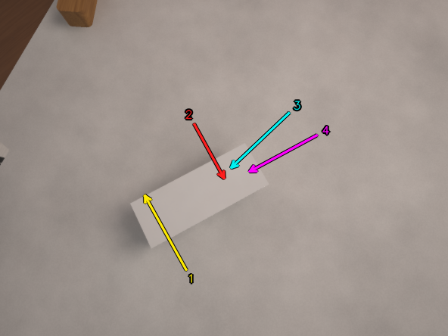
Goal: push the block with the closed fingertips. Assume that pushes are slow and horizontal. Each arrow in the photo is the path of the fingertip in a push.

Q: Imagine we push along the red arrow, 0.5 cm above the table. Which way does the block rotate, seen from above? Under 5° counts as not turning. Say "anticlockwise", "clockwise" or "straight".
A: clockwise
